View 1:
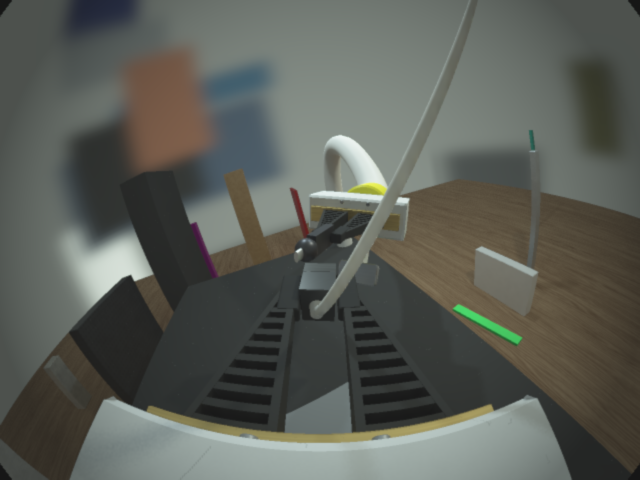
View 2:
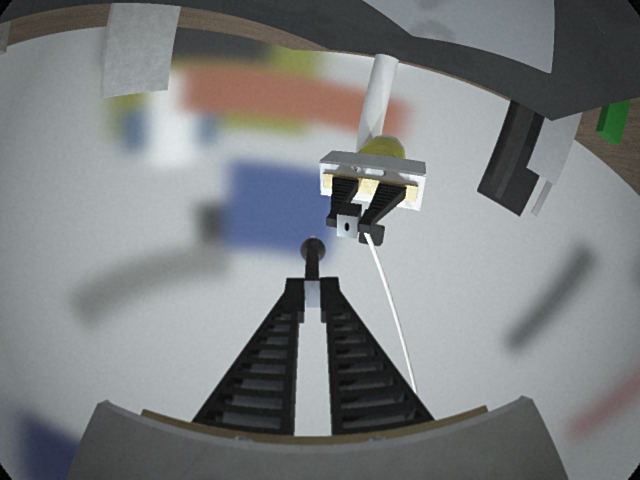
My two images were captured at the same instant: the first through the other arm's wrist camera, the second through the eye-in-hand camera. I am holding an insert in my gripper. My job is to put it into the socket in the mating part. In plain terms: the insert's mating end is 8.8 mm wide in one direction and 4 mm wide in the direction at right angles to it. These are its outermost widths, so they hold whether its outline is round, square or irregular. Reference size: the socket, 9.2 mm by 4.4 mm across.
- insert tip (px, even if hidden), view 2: [313, 240]
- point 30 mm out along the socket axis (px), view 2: [338, 248]
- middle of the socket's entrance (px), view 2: [346, 226]
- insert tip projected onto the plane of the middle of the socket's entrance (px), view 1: [288, 282]
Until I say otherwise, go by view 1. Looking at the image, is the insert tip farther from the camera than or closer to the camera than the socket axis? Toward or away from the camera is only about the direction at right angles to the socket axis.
farther
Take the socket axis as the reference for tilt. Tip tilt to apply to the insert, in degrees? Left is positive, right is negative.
-21°
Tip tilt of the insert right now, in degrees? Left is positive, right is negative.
+21°
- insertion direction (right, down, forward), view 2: [0.30, -0.58, 0.76]
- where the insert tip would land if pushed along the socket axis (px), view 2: [324, 220]
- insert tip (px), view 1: [296, 257]
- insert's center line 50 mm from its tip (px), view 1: [323, 238]
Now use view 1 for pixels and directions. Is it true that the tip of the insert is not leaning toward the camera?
No
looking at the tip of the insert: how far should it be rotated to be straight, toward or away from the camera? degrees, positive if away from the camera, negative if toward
+5°
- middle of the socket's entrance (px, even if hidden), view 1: [321, 279]
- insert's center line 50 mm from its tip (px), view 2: [312, 278]
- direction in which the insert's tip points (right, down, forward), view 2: [-0.02, -0.45, 0.89]
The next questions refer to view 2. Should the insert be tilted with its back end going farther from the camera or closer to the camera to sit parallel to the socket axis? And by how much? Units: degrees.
farther, 16°
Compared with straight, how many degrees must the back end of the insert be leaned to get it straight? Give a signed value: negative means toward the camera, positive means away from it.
+16°
